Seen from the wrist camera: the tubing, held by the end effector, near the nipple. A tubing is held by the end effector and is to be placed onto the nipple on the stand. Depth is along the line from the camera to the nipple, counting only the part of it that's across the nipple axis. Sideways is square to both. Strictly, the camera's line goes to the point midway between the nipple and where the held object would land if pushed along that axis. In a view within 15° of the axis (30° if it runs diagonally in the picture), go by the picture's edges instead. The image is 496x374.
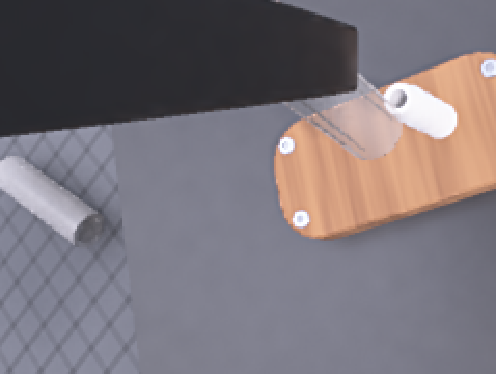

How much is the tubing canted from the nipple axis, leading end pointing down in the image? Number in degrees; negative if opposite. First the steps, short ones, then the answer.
Leading end at (373, 130)
10 mm back along its center line: (349, 110)
If it were straight, that would be at (349, 119)
The difference has a component of 8.3 px up in the image
At about 5.48 px/mm, that's 8.3 / 5.48 = 1.5 mm
Its rear end leans asin(1.5 / 10) = 9° that way, so its leading end points down in the image
Final answer: 9
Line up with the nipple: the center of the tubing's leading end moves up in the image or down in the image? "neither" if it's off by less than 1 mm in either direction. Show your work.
Leading end at (373, 130), nipple at (398, 98)
Gap along the axis ≈ 9.0 mm
Pushed straight on, it lands at (393, 139)
Its miss has a component of 38.5 px down in the image
Scale that way ≈ 4.99 px/mm
Offset = 38.5 / 4.99 = 7.7 mm
Final answer: Up
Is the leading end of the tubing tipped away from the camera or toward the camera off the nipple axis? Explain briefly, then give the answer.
If it were straight, the tubing would be seen about 29° from end-on
It's seen about 34° from end-on
Its rear end leans 34 - 29 = 5° away from the camera, so its leading end points toward the camera
Final answer: Toward
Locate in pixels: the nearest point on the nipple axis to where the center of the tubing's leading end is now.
(378, 88)
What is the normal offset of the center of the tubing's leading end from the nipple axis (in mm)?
8.3 mm
